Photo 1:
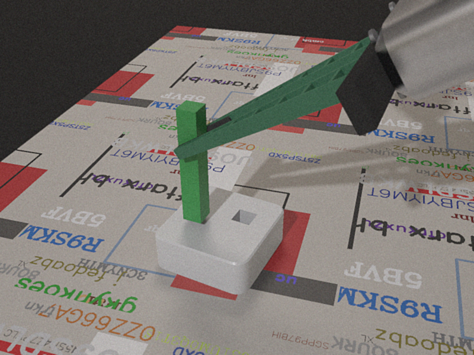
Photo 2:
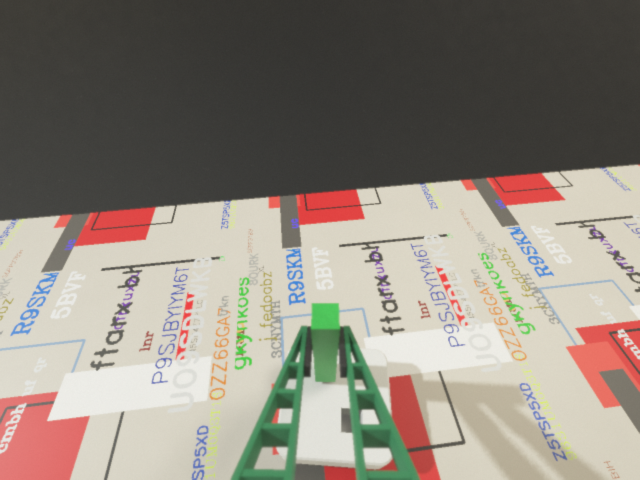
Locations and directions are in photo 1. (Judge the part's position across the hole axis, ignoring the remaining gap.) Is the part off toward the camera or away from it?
toward
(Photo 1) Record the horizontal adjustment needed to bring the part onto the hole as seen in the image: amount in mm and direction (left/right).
22.9 mm right
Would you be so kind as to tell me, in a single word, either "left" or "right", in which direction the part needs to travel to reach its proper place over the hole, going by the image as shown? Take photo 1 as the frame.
right
